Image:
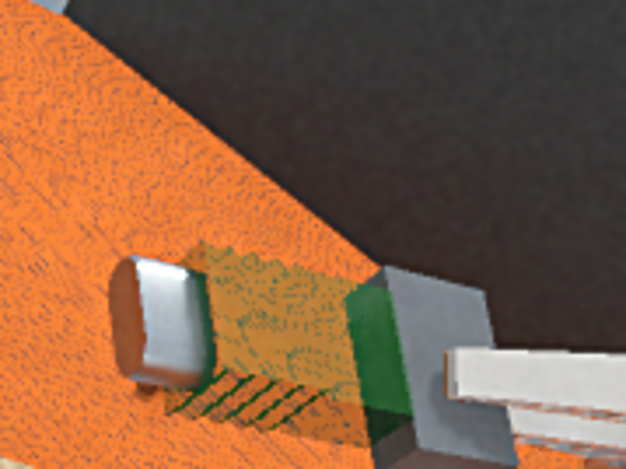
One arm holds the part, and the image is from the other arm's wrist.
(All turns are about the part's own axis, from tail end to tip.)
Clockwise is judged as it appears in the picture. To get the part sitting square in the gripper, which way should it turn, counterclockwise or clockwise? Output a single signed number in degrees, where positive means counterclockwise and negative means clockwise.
-17
